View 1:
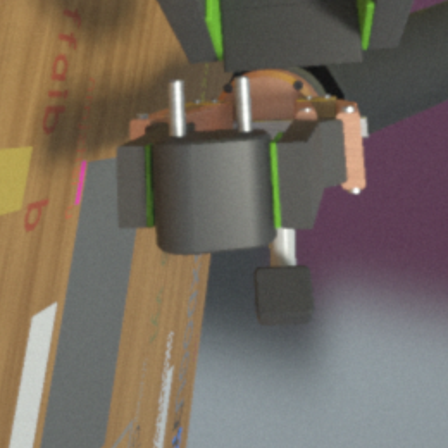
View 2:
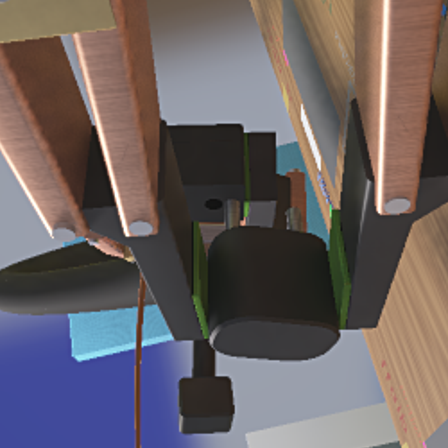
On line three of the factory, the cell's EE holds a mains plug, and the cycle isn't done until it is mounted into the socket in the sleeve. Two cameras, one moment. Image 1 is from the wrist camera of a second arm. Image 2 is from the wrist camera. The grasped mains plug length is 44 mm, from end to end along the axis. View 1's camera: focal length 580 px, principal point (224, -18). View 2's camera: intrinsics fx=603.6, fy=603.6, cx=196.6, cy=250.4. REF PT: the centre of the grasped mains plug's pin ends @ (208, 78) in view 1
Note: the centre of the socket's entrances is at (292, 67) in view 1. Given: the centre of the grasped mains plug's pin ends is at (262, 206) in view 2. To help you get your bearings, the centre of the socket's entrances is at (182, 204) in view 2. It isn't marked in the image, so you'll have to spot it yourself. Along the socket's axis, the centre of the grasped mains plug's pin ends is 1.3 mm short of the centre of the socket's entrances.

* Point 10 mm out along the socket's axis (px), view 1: (296, 103)
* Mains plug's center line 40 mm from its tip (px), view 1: (215, 224)
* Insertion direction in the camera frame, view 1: [-0.08, -0.99, 0.15]
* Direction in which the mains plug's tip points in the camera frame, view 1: [-0.05, -0.99, 0.13]
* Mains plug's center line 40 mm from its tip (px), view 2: (273, 328)
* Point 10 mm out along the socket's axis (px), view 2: (181, 232)
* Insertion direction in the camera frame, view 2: [0.02, -0.84, 0.54]
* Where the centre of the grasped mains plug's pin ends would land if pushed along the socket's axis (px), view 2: (262, 202)
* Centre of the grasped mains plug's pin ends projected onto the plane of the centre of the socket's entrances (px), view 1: (208, 73)
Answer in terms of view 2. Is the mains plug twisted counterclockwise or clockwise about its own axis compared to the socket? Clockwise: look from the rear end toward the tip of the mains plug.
Clockwise
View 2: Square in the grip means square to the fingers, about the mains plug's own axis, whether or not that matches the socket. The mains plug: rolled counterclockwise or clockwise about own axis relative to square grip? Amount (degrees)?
Clockwise, 20 degrees
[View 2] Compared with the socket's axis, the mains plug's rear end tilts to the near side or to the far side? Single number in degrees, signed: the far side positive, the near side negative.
-1
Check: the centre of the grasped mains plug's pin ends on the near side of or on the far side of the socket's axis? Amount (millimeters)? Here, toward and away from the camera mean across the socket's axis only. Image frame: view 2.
Near side, 1 mm
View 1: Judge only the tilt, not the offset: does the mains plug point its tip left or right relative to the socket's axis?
Right
